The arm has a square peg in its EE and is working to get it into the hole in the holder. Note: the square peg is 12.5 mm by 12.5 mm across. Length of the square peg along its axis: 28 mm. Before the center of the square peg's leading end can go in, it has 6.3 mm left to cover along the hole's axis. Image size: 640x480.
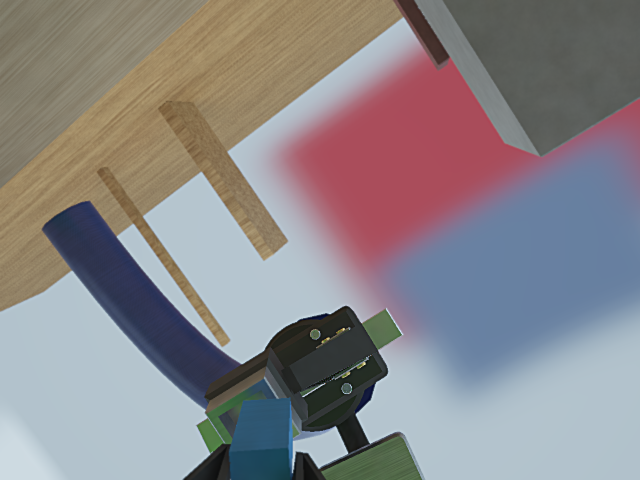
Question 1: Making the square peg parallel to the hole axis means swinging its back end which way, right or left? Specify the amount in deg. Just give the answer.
0 degrees
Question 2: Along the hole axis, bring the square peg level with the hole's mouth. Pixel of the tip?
x=269, y=412
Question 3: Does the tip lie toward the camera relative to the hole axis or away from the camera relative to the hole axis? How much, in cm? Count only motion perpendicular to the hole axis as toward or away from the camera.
Toward, 0.40 cm
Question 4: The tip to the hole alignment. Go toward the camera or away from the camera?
Away
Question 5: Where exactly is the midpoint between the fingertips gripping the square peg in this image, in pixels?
x=263, y=465
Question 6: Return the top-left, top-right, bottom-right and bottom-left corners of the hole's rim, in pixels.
x=217, y=416, x=261, y=390, x=287, y=431, x=245, y=457
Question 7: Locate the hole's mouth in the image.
x=253, y=424
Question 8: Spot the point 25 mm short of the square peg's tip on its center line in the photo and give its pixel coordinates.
x=261, y=472
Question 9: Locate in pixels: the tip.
x=268, y=422
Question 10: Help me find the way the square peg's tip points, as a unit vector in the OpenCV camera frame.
[-0.04, -0.07, 1.00]
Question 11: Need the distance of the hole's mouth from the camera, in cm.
15.0 cm
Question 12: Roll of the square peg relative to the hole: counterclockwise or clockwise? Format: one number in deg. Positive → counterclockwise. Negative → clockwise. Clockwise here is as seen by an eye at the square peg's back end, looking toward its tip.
-29
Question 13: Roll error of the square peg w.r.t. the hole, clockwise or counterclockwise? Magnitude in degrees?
Clockwise, 29 degrees
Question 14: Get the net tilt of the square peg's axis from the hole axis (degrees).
0 degrees
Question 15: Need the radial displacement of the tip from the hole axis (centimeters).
0.57 cm
